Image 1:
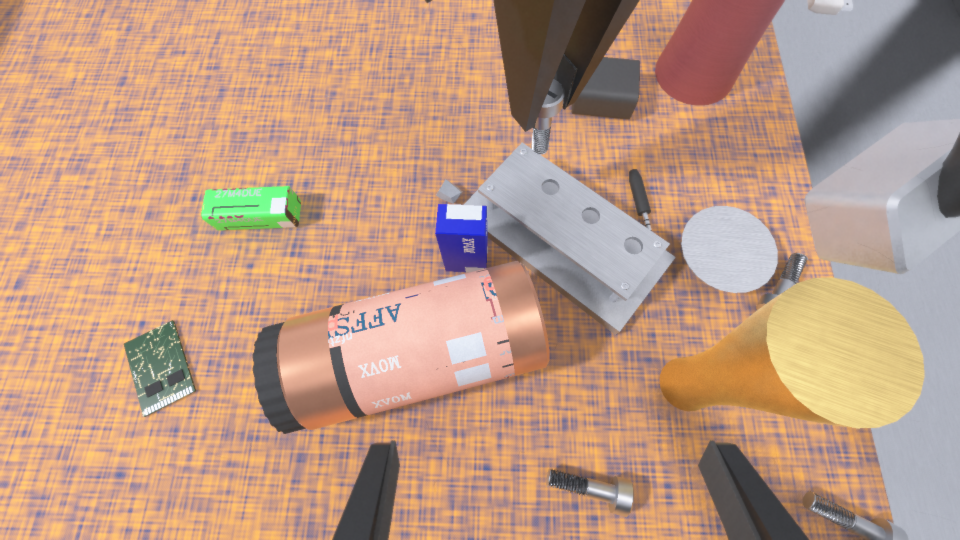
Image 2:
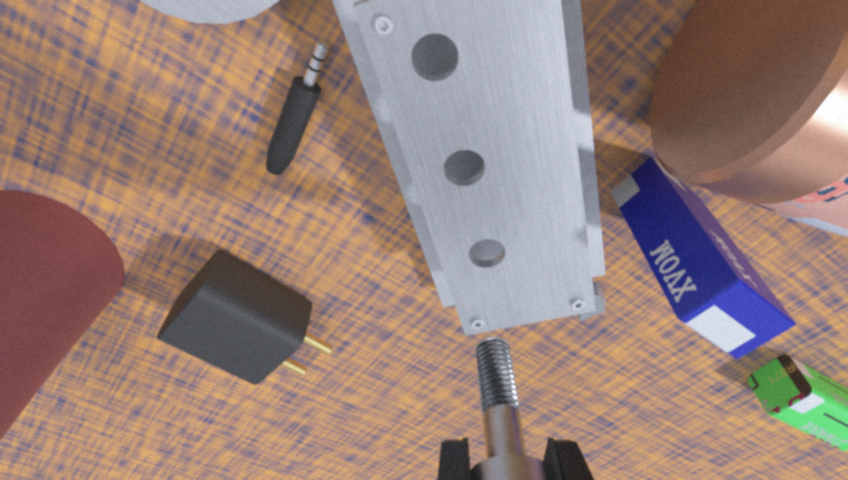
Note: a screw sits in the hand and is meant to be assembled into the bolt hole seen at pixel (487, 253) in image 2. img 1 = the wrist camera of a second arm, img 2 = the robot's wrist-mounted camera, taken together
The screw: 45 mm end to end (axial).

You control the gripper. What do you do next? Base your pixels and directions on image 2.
Swing the screw's back end 3.8 degrees toward the viewer, pivoting on its tip. Move the screw 3 mm to the right and 15 mm toward the viewer. Then guide it straight in.
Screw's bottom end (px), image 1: x=539, y=148
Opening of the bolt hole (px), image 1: x=550, y=187
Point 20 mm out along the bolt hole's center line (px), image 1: x=554, y=169
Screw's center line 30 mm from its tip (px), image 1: x=543, y=112
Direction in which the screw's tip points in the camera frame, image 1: [0.06, 0.38, 0.92]
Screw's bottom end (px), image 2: x=492, y=346
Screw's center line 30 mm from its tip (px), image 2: x=505, y=446
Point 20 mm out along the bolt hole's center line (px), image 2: x=494, y=299
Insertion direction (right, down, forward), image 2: [0.00, -0.61, 0.79]
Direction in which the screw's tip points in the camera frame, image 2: [-0.01, -0.66, 0.75]
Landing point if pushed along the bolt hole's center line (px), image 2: x=484, y=289
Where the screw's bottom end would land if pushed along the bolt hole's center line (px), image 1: x=535, y=170
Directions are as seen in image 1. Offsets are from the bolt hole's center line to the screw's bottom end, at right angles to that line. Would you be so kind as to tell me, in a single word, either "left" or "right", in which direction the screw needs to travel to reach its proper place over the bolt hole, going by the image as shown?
right
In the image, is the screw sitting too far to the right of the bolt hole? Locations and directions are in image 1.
No
